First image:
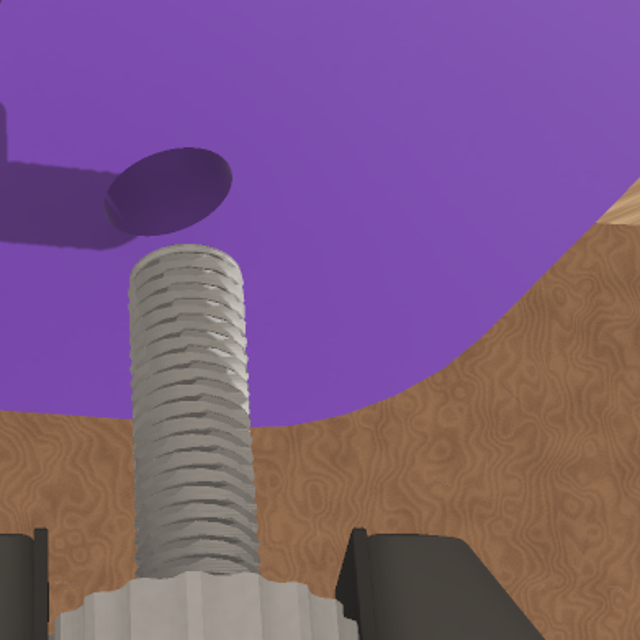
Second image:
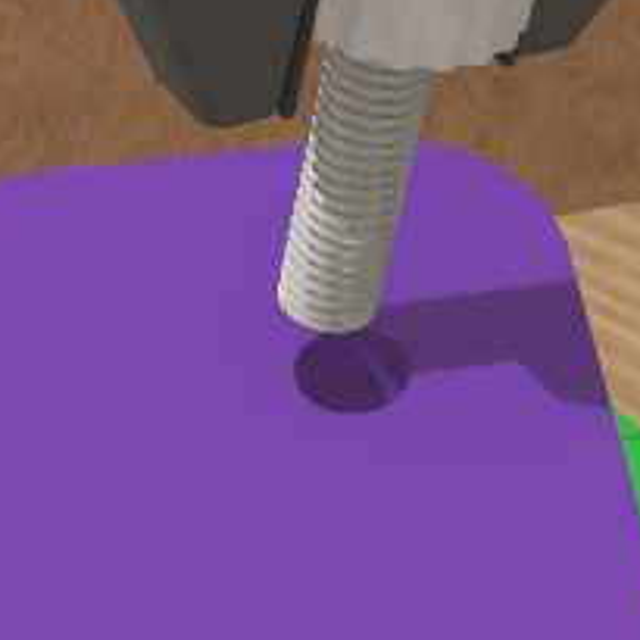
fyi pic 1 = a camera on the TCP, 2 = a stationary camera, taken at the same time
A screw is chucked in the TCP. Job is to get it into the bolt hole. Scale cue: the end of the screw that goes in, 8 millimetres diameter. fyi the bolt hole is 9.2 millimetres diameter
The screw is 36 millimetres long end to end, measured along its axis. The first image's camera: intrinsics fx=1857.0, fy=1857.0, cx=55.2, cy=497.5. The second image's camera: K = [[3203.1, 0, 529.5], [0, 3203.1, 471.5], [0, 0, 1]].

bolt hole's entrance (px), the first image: (168, 193)
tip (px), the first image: (185, 276)
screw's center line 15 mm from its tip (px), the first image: (193, 462)
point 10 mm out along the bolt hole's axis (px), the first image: (207, 308)
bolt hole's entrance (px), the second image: (352, 370)
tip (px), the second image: (326, 302)
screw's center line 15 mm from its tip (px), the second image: (362, 143)
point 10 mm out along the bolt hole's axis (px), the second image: (350, 277)
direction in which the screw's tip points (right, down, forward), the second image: [-0.21, 0.75, 0.63]
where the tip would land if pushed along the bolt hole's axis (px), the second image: (327, 346)
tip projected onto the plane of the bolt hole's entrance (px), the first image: (167, 222)
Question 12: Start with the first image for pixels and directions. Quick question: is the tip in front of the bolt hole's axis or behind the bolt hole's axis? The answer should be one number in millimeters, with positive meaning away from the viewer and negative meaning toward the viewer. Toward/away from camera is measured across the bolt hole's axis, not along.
3.2
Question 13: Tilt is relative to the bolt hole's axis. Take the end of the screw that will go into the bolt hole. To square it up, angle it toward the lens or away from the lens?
Toward the lens
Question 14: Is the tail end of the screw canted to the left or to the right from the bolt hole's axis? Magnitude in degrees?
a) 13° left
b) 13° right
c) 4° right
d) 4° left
a
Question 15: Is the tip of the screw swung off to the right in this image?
Yes.
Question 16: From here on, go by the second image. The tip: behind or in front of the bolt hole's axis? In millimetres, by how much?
behind, 2.7 mm
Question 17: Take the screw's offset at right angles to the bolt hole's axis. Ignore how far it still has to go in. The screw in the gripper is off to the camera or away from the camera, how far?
Away from the camera, 2.7 mm.
